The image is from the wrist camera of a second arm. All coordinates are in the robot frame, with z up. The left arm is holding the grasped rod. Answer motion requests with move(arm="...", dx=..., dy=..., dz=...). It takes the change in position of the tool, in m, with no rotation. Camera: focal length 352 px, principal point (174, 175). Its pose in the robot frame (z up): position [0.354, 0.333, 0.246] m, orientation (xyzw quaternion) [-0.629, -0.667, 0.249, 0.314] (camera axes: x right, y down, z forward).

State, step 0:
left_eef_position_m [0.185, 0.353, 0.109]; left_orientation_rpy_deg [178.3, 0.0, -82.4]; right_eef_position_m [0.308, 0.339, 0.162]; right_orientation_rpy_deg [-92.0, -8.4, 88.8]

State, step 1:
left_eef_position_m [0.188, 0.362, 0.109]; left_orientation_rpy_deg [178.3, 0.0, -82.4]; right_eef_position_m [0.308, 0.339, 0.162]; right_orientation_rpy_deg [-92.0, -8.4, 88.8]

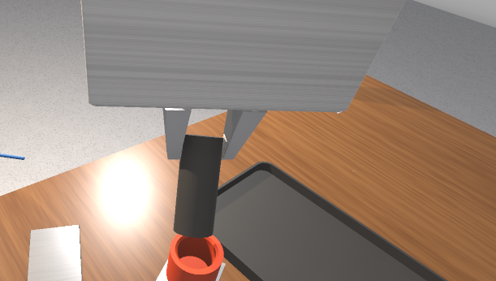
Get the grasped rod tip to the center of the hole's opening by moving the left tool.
move(arm="left", dx=0.003, dy=0.005, dz=-0.015)
